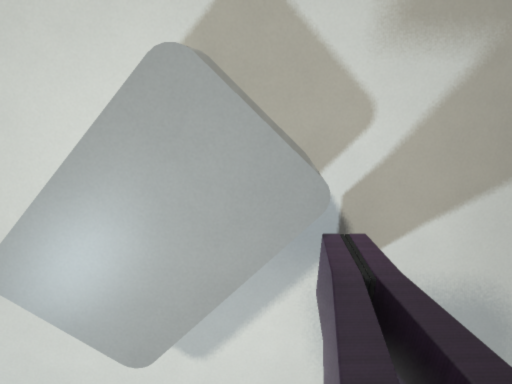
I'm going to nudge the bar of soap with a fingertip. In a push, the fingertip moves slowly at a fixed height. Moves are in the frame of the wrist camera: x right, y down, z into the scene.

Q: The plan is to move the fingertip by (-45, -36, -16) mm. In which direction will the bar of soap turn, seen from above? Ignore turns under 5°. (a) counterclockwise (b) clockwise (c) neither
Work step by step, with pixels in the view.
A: The push goes from (339, 265) to (174, 133).
In the view, it goes mostly left.
The center of mass is at (162, 218).
The push's line passes above the center of mass.
Pushing left, above the center of mass, turns it counterclockwise.
Answer: a

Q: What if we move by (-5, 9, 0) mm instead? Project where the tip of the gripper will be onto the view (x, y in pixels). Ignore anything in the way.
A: (324, 294)

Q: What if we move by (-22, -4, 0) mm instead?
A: (265, 253)

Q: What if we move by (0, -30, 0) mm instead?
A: (339, 166)
